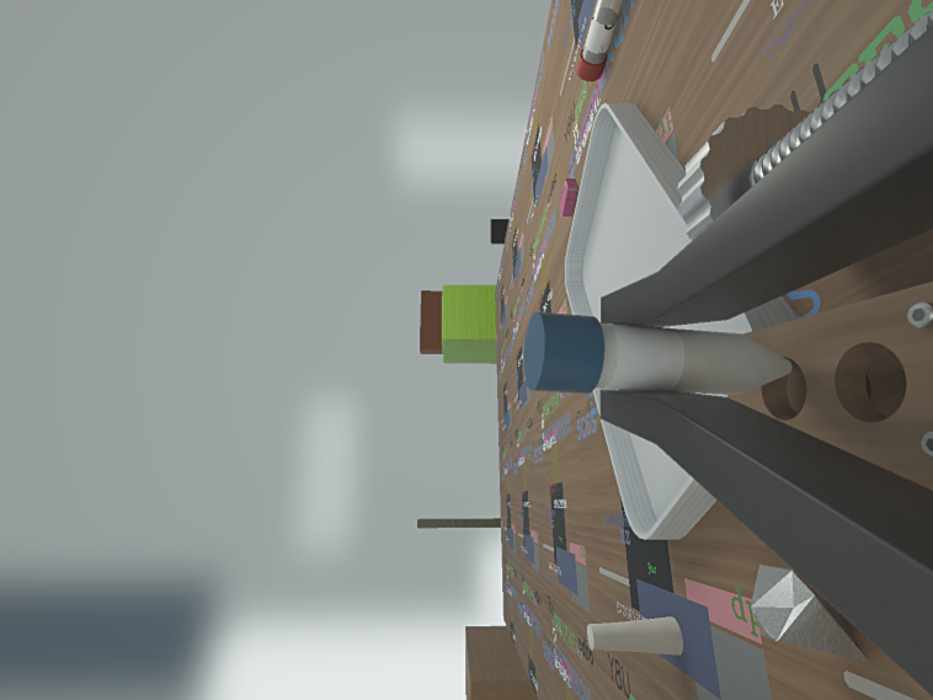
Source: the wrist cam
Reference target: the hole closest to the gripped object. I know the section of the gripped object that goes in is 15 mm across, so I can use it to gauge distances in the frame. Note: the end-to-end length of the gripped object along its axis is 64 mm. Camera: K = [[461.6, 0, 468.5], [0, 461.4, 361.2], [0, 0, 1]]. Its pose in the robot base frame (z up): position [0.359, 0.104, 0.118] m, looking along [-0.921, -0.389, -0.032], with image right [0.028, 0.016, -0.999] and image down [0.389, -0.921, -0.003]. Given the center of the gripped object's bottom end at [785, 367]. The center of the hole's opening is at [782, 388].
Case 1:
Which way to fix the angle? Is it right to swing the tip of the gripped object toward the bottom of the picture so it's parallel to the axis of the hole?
no
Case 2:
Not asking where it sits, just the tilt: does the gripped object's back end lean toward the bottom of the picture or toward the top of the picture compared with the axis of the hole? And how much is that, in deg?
3° up
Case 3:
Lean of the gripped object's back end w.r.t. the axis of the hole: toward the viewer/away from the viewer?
toward
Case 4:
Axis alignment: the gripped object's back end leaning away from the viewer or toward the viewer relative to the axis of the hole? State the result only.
toward
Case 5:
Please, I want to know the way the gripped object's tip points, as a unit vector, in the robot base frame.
[-0.06, -0.09, -0.99]
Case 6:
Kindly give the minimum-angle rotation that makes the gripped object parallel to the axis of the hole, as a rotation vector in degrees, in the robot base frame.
[5, -4, 0]
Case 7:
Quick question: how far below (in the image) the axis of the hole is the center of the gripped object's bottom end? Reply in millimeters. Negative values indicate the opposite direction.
-5.2
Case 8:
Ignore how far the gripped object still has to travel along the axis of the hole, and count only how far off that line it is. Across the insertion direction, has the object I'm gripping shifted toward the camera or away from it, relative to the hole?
It has shifted toward the camera.
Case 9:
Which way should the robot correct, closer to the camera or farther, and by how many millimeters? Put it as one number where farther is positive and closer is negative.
+3.1 mm
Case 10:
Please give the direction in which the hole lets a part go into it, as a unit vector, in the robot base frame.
[0.00, 0.00, -1.00]
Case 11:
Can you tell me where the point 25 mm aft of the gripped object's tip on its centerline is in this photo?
[690, 361]
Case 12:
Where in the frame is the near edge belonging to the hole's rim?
[806, 389]
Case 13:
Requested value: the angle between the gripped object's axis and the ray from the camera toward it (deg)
49
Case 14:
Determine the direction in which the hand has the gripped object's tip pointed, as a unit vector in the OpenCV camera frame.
[0.99, 0.06, 0.12]
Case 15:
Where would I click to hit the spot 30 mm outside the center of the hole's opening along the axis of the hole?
[664, 388]
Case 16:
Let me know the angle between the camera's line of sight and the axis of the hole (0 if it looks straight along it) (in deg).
54
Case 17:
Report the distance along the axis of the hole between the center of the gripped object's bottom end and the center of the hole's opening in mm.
1.3 mm
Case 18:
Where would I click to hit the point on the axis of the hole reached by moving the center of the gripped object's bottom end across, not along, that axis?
[777, 388]
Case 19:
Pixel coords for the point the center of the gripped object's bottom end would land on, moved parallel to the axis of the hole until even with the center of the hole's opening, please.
[790, 367]
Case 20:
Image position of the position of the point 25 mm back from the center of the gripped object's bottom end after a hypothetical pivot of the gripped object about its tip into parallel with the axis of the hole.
[685, 367]
